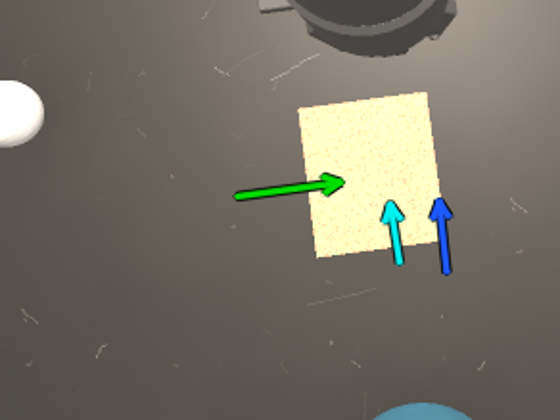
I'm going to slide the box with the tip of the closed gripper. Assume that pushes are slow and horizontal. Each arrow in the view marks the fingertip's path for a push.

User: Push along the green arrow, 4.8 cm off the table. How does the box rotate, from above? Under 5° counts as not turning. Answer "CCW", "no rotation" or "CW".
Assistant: no rotation
